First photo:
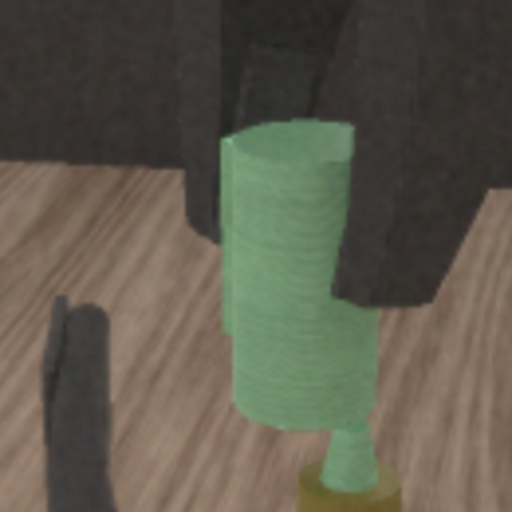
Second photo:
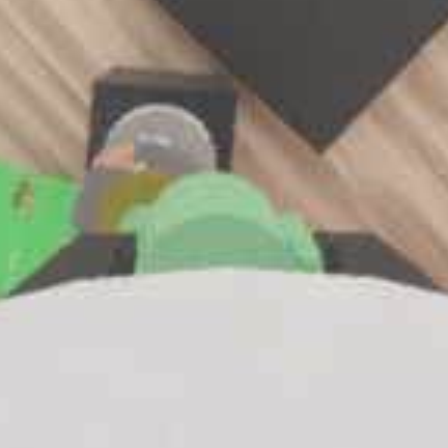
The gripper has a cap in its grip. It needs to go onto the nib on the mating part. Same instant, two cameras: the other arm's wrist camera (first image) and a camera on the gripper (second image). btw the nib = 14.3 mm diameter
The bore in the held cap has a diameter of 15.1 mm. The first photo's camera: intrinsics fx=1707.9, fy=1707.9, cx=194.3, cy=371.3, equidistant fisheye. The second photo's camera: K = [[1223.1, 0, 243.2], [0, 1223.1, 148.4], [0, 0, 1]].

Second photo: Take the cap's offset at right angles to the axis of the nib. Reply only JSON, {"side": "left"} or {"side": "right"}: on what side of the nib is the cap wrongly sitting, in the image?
{"side": "right"}
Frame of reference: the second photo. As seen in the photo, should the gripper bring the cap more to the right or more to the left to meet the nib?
It should bring it more to the left.
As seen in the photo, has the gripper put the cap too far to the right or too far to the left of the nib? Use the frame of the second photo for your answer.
It has put it too far to the right.
